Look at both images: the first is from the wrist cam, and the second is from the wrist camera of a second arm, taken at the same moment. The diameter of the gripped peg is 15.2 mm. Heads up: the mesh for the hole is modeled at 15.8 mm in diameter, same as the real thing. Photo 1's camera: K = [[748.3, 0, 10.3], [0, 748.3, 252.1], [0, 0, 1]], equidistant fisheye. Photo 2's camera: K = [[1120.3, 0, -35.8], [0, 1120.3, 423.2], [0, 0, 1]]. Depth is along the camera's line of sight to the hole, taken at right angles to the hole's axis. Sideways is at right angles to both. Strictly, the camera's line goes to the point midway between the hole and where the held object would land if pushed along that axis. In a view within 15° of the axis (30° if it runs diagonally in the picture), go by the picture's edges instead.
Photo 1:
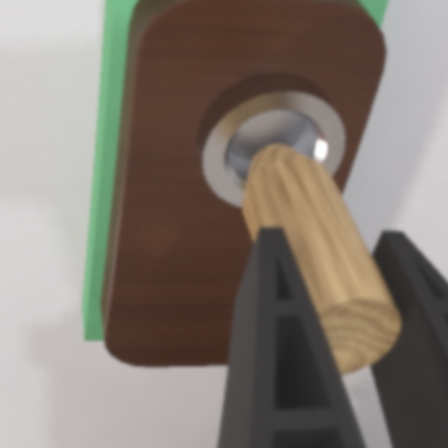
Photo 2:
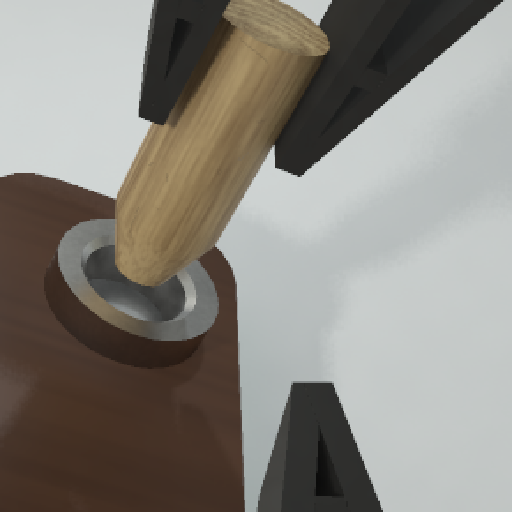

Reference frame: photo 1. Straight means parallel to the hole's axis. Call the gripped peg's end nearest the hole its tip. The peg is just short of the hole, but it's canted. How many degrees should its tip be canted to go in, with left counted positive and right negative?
-2°
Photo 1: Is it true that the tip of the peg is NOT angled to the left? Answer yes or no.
no
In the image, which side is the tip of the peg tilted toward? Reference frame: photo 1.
Left
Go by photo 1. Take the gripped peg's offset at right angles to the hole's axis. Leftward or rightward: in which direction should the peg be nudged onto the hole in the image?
Rightward
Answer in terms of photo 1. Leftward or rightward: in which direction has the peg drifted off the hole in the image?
Leftward
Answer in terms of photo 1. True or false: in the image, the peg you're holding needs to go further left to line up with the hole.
False
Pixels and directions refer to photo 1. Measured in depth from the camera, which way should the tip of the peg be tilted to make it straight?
Toward the camera
